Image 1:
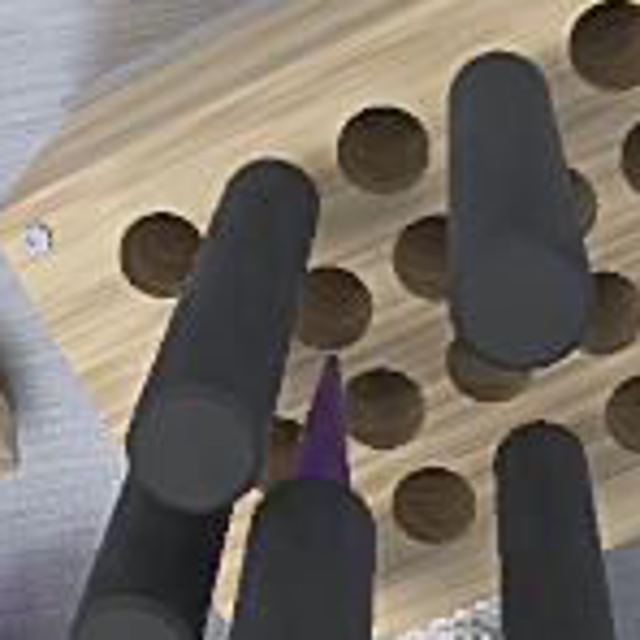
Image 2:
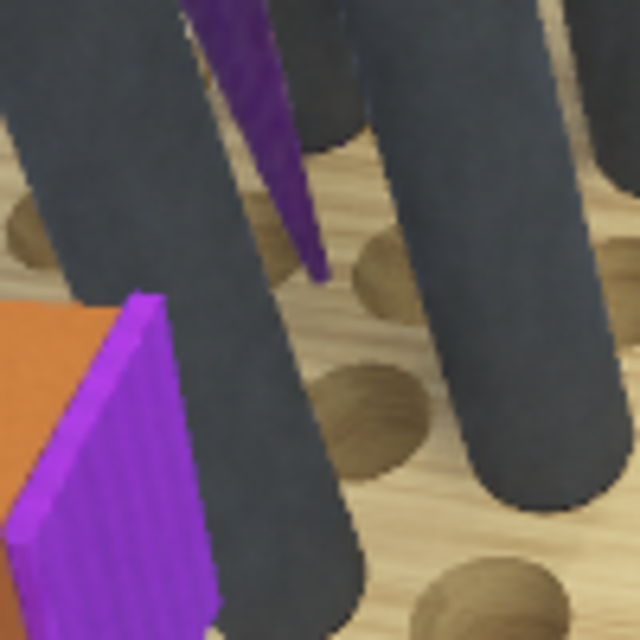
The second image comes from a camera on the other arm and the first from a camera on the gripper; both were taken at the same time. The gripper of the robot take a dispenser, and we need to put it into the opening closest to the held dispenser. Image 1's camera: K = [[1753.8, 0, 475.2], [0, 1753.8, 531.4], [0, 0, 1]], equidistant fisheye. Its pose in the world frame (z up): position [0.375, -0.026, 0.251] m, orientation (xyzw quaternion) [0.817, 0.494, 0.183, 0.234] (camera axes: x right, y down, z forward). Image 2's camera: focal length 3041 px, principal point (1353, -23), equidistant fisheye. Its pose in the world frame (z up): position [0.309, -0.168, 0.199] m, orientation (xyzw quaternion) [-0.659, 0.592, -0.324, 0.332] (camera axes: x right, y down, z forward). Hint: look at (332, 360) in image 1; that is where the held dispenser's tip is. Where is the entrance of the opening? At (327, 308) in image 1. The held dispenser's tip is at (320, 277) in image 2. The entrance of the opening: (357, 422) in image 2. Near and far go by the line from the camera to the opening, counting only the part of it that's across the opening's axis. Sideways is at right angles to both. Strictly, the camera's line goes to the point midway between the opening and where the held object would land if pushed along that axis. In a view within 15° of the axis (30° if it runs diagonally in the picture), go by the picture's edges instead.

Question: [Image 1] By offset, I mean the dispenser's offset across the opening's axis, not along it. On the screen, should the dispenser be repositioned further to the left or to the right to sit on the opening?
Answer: It should be repositioned further to the left.
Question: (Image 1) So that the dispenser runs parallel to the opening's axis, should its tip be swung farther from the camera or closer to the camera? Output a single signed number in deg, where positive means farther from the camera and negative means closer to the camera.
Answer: -1
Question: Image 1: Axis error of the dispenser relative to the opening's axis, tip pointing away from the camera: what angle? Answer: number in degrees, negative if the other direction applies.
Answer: 1
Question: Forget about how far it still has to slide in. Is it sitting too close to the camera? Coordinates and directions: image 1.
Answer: No
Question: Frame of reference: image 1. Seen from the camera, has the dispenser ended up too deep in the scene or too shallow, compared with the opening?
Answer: Too deep
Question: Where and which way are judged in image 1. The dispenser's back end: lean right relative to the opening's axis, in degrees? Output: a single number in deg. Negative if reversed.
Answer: 1
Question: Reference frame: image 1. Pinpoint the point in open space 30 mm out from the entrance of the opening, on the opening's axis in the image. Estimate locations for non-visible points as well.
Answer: (312, 395)
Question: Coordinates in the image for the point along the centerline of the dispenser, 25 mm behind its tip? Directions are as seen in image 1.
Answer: (323, 437)
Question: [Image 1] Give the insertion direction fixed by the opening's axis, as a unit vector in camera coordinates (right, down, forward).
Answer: [-0.01, -0.47, 0.88]
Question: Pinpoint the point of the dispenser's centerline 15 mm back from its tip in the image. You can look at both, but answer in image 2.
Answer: (271, 139)
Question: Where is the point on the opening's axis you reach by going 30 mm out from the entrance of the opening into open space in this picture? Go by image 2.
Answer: (270, 155)
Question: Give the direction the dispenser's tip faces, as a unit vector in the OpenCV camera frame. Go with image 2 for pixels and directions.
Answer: [0.01, 0.74, 0.68]
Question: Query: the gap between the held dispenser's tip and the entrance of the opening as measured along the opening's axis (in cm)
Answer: 1.44
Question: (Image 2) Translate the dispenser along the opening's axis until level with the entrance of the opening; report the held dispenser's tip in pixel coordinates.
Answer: (360, 399)
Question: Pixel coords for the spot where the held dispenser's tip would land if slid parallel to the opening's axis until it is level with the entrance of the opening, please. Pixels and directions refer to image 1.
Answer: (339, 321)
